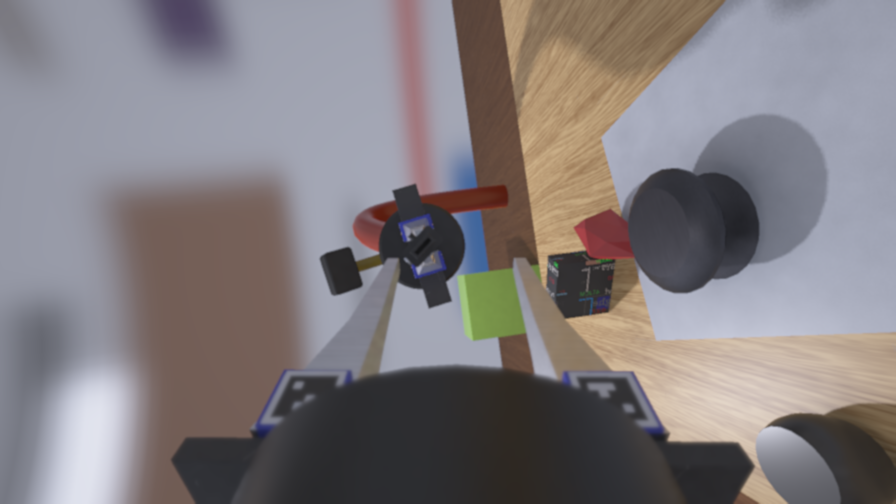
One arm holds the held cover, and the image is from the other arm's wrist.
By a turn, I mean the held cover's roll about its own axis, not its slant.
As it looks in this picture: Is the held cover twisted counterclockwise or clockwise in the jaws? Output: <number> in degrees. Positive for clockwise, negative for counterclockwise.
-30
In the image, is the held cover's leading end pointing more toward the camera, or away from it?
toward
